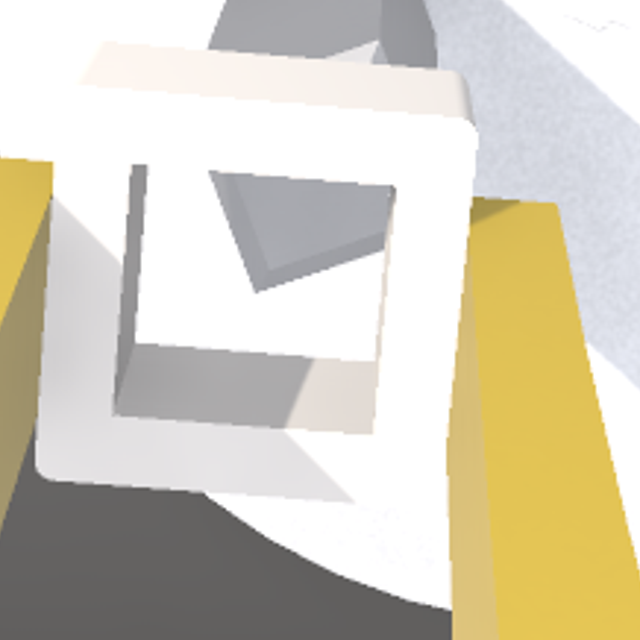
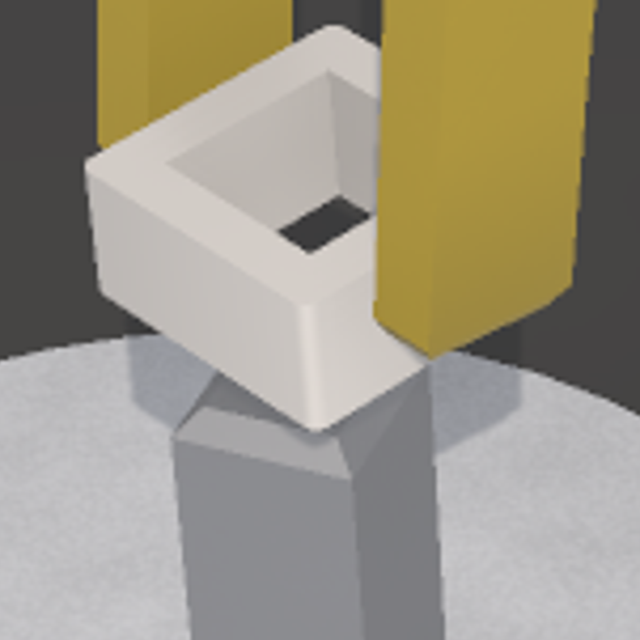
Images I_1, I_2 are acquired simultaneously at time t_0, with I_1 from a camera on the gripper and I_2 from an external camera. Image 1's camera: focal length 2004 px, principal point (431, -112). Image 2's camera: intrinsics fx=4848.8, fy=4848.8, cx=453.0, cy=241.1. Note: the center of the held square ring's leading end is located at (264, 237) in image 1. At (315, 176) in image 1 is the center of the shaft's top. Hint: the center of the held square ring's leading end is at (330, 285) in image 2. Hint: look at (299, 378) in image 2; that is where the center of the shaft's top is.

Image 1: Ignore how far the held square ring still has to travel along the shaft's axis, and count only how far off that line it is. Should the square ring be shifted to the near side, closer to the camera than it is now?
Yes
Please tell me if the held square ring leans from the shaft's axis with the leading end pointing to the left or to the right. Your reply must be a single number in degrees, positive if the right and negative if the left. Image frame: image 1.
-1
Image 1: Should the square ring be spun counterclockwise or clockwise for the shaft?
Counterclockwise
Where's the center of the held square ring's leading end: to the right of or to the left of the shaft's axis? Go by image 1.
left
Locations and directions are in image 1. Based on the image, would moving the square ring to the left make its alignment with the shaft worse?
Yes
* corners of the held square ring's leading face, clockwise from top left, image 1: (87, 38), (470, 71), (434, 429), (62, 400)
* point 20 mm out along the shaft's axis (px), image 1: (301, 278)
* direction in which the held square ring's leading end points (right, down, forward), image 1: [-0.03, -0.16, 0.99]
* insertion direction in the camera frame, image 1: [-0.01, -0.17, 0.99]
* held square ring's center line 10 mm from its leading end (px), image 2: (320, 176)
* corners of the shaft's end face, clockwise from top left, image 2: (263, 321), (393, 351), (336, 437), (203, 406)
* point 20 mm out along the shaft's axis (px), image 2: (282, 164)
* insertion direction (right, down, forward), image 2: [0.04, 0.79, 0.61]
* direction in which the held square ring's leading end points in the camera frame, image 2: [0.05, 0.80, 0.60]
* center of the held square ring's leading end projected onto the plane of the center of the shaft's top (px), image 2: (337, 387)
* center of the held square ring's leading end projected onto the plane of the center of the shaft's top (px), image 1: (273, 191)
